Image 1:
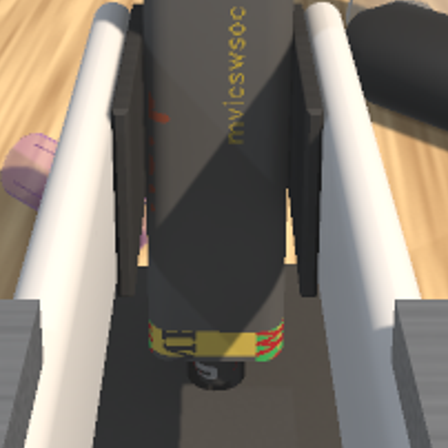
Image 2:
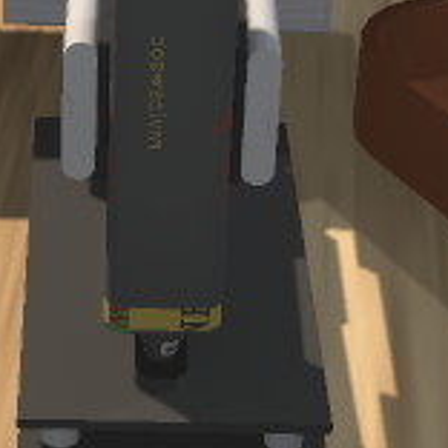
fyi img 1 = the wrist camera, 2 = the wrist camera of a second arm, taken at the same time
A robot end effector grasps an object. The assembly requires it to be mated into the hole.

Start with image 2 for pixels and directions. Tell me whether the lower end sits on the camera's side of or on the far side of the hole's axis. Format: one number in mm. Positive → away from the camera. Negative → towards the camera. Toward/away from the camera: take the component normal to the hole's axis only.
1.6

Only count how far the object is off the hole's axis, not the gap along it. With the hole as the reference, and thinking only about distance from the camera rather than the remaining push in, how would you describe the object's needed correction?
Closer to the camera

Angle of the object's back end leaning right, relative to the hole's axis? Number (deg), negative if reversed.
-0.3

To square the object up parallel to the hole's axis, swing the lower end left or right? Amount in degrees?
0.3° left

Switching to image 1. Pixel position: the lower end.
[215, 356]

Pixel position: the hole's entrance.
[215, 348]

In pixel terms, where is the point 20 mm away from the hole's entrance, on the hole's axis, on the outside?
[215, 206]

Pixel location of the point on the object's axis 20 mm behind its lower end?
[216, 213]

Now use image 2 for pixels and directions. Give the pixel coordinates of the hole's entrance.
[160, 350]

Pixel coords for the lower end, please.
[160, 342]

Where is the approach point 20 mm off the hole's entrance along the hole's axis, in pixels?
[166, 221]

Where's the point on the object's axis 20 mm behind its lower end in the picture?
[166, 213]

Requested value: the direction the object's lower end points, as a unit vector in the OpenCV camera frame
[-0.02, 0.86, 0.51]

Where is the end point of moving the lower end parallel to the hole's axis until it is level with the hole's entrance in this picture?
[160, 343]

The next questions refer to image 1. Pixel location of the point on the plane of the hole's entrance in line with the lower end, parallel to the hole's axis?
[215, 358]
